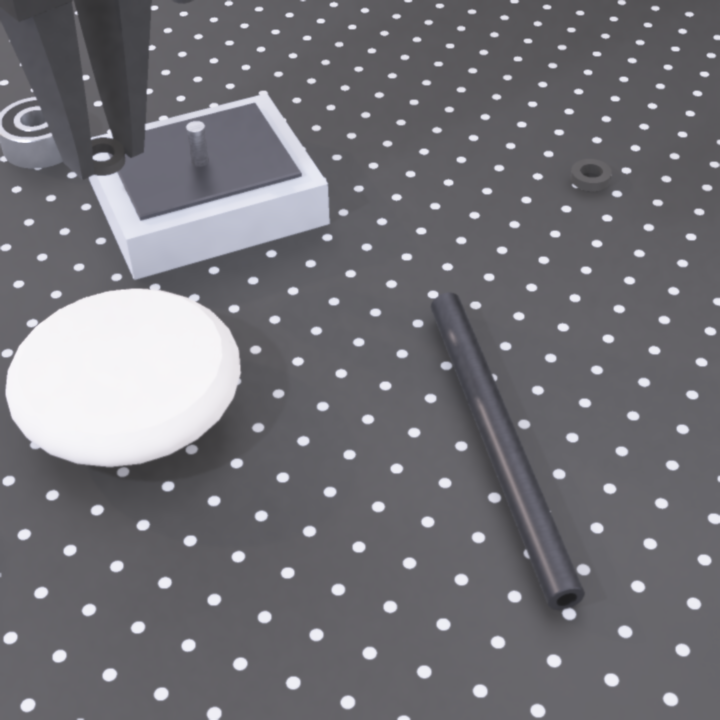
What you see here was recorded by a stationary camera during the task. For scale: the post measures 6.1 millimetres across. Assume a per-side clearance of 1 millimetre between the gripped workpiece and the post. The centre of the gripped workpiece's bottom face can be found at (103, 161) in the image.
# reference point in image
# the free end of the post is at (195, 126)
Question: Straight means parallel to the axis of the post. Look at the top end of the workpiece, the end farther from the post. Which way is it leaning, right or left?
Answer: Right
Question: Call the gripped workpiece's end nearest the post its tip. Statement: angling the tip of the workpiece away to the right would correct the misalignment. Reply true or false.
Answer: true
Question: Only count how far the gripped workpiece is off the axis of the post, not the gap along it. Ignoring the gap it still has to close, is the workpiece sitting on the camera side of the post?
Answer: Yes
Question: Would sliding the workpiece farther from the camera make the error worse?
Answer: No
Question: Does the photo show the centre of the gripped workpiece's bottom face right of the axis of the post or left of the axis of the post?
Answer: left
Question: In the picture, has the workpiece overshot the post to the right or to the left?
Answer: It has overshot to the left.
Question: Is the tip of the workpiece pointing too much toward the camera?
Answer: No
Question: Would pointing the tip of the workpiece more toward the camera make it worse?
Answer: No
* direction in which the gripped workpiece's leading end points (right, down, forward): [-0.06, 0.61, 0.79]
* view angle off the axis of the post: 56°
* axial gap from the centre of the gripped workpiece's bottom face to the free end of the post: 1.4 mm
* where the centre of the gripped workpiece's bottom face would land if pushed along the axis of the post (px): (103, 164)
